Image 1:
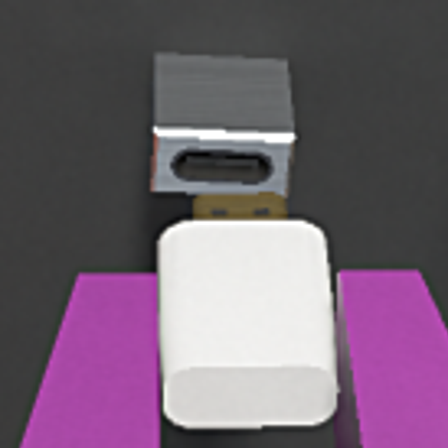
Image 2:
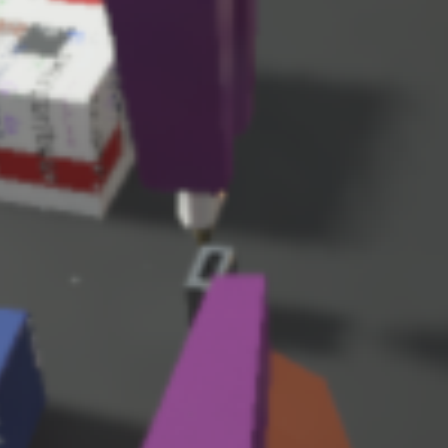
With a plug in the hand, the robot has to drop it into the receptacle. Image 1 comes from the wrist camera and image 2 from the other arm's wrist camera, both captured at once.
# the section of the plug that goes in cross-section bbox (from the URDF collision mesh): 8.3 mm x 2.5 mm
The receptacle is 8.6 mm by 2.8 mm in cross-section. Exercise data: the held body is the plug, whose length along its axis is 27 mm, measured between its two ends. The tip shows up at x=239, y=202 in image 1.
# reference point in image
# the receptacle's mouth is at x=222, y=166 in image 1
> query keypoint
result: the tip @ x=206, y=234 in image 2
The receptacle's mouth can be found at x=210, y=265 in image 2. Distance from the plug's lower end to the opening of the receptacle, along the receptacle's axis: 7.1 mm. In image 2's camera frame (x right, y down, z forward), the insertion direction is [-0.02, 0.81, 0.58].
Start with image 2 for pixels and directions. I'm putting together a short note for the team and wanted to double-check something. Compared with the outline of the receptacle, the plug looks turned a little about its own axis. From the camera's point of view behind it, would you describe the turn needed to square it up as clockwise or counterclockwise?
Clockwise
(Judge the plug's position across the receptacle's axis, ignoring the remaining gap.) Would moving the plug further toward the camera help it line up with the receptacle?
Yes
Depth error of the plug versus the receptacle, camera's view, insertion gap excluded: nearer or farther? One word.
farther
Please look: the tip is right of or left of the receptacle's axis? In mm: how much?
Left, 1 mm
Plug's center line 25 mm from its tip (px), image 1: x=249, y=382
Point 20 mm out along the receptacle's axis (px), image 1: x=228, y=298
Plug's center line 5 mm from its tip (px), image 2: x=204, y=215
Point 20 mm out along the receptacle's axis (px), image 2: x=205, y=188
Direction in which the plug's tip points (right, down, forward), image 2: [-0.02, 0.81, 0.58]
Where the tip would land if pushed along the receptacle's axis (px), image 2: x=208, y=261
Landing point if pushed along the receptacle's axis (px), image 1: x=236, y=158
